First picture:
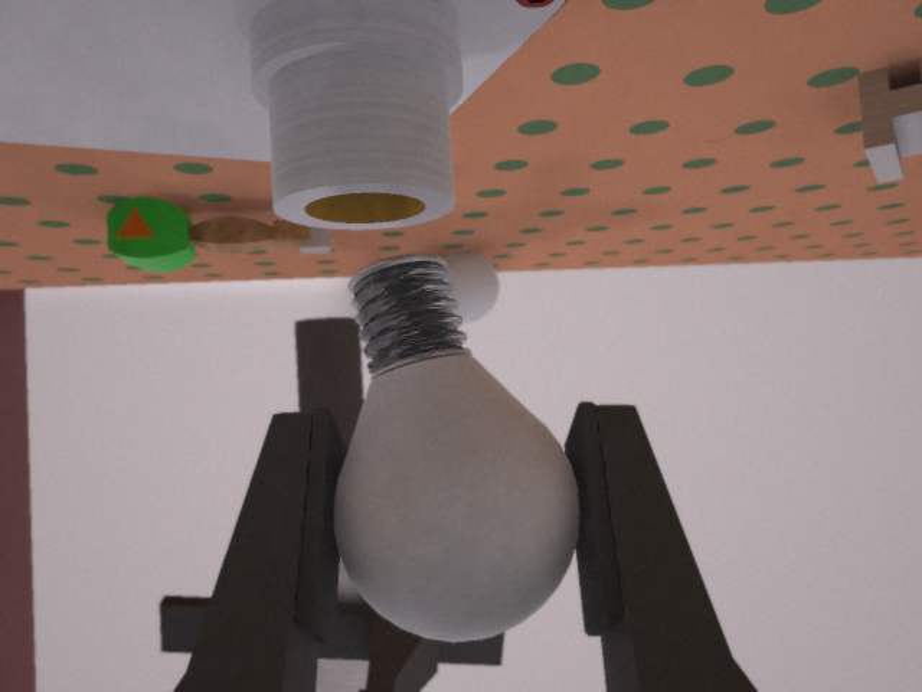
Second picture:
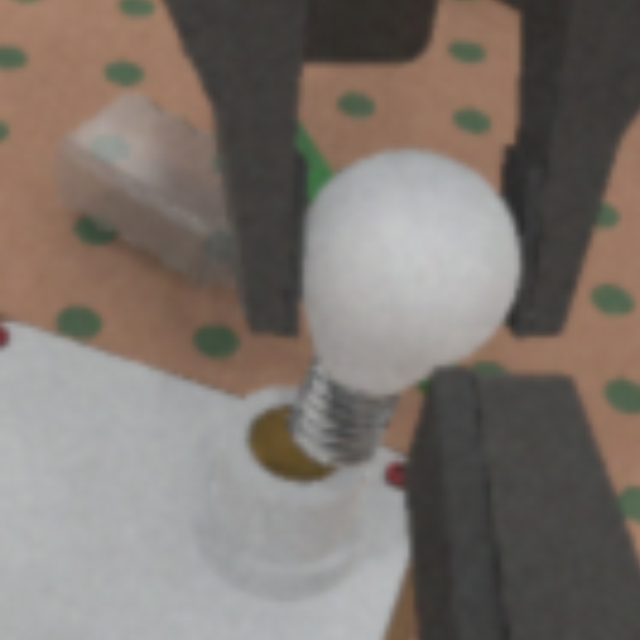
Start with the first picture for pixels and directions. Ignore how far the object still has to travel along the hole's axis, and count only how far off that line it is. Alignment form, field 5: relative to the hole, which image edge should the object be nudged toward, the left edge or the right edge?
Left edge
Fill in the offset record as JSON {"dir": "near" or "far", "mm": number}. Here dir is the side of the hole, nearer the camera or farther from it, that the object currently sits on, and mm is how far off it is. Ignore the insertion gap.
{"dir": "far", "mm": 4.9}
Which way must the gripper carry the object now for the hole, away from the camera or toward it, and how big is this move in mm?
Toward the camera, 4.9 mm.
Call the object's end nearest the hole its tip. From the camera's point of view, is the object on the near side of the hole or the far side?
The far side.
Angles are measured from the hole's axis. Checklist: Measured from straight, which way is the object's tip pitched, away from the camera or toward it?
The tip is pitched 11.3° away from the camera.
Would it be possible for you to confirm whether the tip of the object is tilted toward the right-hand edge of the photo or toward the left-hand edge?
It is tilted toward the left-hand edge.
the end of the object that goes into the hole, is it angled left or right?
left
